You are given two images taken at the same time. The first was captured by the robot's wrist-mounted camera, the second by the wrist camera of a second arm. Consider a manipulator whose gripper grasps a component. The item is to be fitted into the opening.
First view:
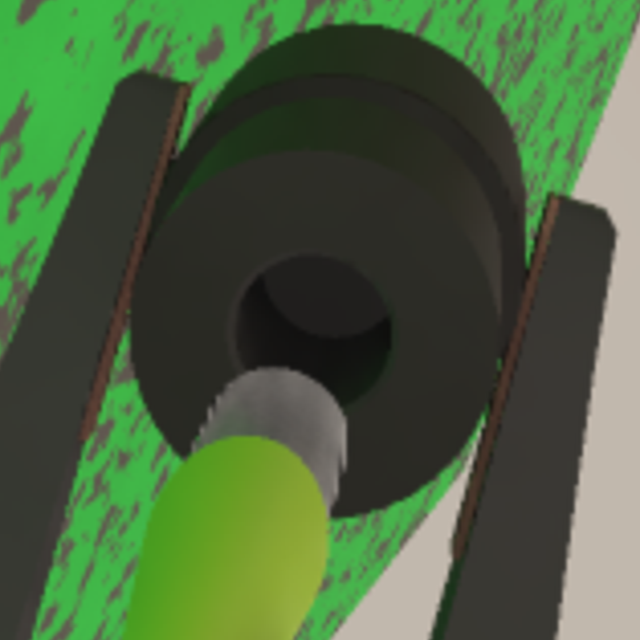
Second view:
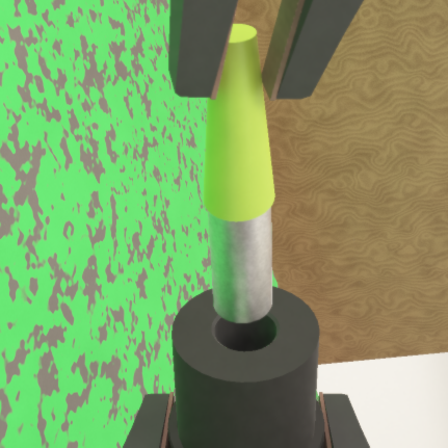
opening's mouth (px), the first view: (312, 335)
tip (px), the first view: (277, 437)
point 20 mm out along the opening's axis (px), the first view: (281, 438)
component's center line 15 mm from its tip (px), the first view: (240, 535)
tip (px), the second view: (242, 304)
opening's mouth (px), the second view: (245, 327)
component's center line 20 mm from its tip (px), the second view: (238, 174)
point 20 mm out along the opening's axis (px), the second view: (244, 206)
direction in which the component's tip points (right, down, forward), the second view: [0.03, 0.90, 0.44]
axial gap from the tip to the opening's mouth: 7.3 mm
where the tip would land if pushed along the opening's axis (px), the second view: (243, 346)
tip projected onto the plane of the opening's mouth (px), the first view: (288, 399)

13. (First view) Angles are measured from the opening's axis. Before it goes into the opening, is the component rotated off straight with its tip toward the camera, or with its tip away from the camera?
It's rotated with its tip toward the camera.

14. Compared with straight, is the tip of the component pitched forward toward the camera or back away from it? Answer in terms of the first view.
The tip is pitched forward toward the camera.

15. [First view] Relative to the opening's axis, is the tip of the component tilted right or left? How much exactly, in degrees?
1.2° right

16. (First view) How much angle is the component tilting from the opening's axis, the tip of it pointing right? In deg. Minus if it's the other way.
1.2

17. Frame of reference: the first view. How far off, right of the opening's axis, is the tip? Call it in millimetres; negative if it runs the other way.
-0.2

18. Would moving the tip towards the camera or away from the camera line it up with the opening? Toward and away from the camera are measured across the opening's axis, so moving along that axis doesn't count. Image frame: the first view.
towards

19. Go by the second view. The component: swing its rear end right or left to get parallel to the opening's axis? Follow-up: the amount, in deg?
1.2° right

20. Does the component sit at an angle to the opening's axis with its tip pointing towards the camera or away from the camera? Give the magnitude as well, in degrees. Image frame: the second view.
2.0° away

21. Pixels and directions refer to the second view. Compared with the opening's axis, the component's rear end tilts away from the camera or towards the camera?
towards
